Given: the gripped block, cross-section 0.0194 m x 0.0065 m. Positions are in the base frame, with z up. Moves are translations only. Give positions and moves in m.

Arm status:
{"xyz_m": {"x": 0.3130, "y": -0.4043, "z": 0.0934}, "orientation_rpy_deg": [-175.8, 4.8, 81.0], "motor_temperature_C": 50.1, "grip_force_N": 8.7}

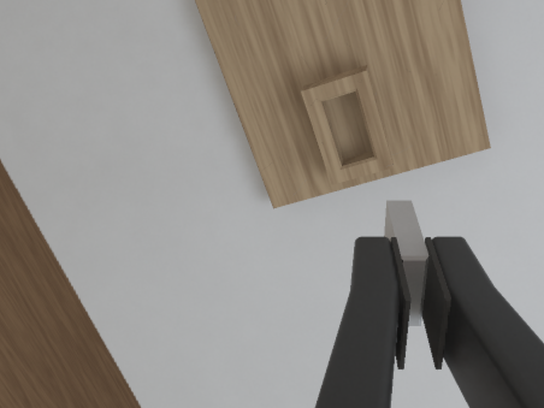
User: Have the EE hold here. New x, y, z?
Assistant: {"x": 0.3130, "y": -0.4043, "z": 0.0934}
